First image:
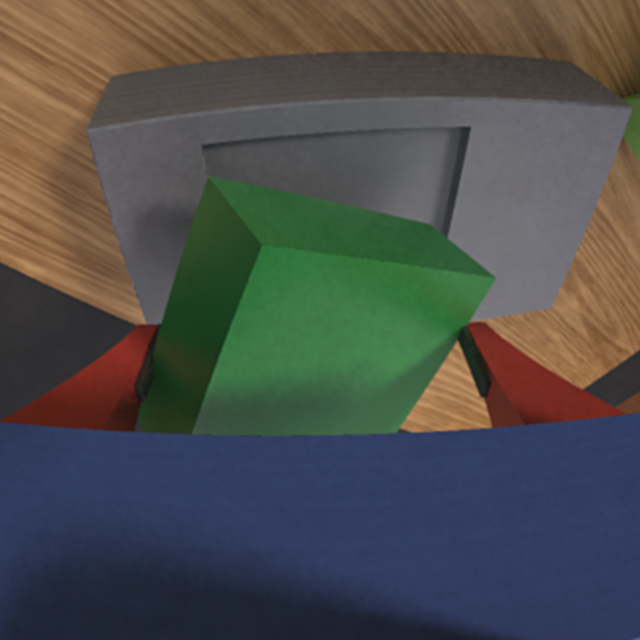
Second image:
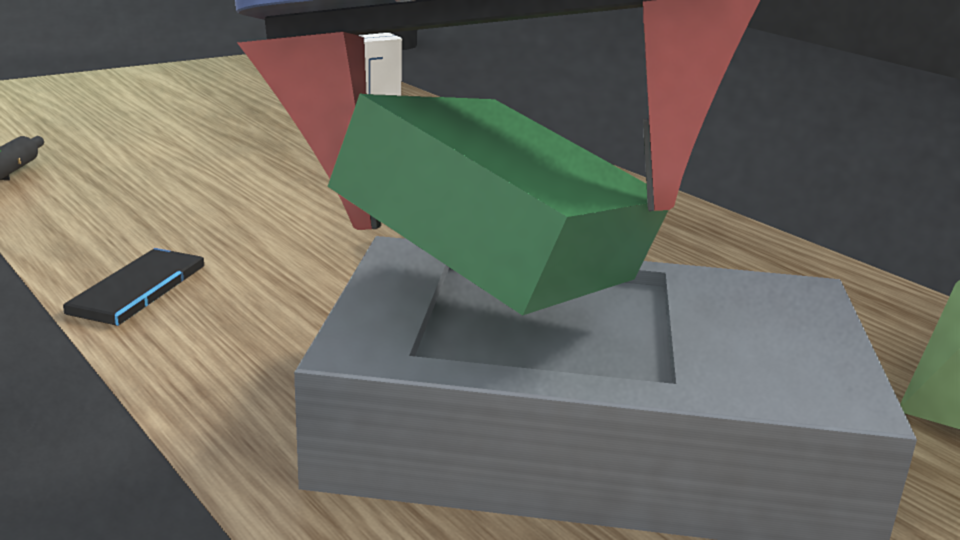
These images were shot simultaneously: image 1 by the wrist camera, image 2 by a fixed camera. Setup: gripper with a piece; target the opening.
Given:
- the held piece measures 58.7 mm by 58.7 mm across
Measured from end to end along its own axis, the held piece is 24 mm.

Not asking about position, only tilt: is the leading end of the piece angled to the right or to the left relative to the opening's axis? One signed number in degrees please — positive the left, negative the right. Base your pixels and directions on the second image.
19

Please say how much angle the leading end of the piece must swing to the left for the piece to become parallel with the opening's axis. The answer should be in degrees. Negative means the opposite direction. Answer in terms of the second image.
-19

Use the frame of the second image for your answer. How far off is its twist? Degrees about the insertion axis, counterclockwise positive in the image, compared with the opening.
-28

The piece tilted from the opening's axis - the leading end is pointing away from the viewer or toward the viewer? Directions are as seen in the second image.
toward

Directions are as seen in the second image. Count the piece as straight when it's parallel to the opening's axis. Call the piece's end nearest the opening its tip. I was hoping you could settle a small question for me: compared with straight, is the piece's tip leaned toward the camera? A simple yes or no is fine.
Yes

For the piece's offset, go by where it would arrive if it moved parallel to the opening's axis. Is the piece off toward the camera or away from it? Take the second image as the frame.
toward

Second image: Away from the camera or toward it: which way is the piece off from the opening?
toward

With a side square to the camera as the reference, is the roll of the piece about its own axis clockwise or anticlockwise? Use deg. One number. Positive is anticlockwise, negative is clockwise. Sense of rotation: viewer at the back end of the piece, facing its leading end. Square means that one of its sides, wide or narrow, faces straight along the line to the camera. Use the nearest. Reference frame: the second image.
-27

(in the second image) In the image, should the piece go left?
No

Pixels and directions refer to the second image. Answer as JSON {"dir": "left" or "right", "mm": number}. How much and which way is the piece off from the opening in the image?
{"dir": "left", "mm": 17}

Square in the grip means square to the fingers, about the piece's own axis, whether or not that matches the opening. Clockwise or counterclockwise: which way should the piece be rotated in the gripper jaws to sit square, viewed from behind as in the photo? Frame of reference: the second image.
Counterclockwise

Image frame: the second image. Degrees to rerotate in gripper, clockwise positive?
-26°
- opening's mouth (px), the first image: (338, 239)
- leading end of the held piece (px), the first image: (285, 317)
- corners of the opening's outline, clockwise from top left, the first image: (200, 144), (471, 126), (431, 305), (232, 333)
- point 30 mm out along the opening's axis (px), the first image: (367, 327)
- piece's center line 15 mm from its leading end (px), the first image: (317, 361)
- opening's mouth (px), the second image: (549, 310)
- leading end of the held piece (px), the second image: (488, 235)
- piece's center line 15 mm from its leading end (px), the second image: (511, 181)
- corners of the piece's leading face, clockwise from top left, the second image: (327, 186), (463, 176), (634, 279), (522, 315)
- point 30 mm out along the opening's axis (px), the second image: (558, 201)
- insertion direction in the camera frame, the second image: [-0.05, 0.91, 0.42]
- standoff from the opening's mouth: 0.021 m
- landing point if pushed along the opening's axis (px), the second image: (484, 310)
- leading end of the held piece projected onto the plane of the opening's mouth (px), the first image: (275, 257)

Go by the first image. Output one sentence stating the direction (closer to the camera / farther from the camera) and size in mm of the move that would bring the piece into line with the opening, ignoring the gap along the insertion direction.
Move it 1 mm closer to the camera.

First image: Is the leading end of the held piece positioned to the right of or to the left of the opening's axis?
left

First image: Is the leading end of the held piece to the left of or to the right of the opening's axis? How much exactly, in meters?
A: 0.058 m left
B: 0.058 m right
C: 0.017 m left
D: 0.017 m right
C
